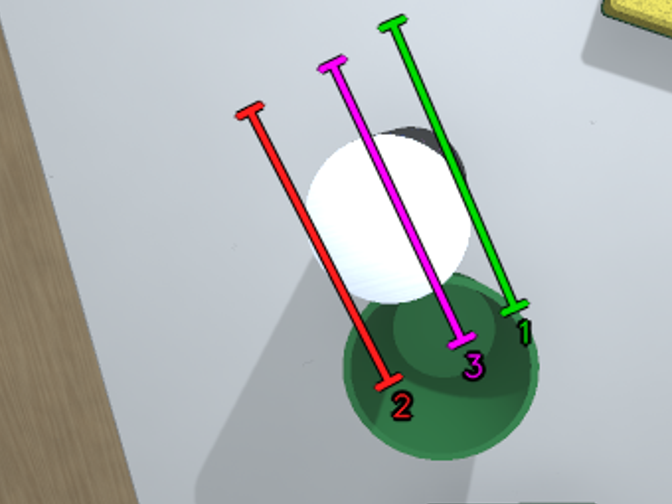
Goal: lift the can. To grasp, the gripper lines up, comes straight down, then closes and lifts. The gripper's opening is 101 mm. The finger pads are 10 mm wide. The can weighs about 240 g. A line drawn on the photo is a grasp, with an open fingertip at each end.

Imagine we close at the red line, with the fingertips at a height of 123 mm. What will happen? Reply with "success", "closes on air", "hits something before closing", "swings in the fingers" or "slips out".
slips out
